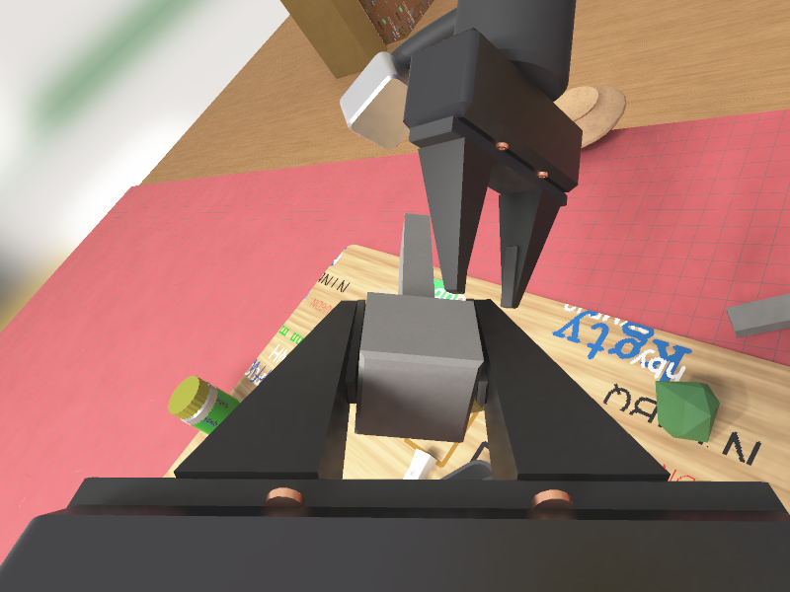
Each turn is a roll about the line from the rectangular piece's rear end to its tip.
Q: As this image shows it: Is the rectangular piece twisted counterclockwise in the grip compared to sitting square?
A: no
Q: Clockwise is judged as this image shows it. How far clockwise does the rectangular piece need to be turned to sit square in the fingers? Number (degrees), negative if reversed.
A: -7
